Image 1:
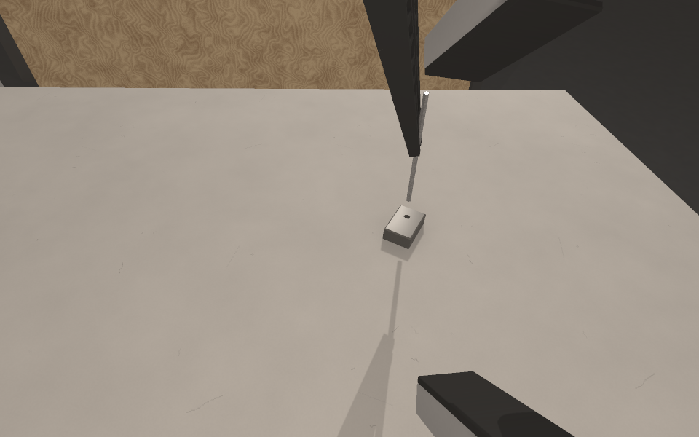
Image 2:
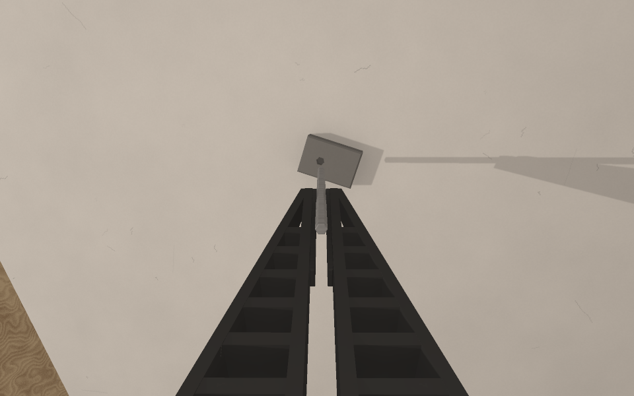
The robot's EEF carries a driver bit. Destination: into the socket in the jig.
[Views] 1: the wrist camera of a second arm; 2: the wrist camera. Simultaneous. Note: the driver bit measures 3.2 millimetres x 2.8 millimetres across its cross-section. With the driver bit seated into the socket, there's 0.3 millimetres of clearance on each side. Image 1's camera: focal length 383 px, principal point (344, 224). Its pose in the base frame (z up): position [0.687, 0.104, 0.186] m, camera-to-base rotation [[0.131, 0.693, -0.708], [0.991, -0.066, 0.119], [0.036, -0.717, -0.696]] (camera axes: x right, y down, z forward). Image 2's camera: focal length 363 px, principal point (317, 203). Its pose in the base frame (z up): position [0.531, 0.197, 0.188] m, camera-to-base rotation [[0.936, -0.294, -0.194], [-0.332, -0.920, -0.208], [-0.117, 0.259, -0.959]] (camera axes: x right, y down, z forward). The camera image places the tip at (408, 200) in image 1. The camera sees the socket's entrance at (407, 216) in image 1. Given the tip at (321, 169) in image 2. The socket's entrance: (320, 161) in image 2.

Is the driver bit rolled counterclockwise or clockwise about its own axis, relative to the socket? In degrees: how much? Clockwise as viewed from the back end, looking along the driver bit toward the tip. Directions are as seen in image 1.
Unclear from this view: probably between 0° and 36° counterclockwise. I'd look again from closer, or from another side.
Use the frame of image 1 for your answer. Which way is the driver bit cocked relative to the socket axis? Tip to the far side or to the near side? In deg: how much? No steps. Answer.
Far side, 6°
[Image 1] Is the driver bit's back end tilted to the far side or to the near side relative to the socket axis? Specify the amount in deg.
Near side, 6°
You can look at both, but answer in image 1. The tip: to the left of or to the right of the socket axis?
Left
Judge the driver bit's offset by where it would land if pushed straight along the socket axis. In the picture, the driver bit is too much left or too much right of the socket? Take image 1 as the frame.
Too much left
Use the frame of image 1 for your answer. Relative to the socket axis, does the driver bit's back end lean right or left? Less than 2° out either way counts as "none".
none
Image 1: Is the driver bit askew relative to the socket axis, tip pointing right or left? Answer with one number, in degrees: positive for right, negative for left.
+1
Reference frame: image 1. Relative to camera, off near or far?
Near
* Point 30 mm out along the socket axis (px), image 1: (414, 181)
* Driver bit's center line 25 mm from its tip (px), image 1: (413, 171)
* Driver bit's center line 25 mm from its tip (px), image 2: (321, 182)
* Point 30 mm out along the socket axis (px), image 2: (312, 171)
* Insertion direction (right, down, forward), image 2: [0.12, -0.26, 0.96]
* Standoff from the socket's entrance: 16.2 mm
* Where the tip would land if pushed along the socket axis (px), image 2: (324, 163)
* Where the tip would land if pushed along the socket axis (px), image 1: (404, 218)
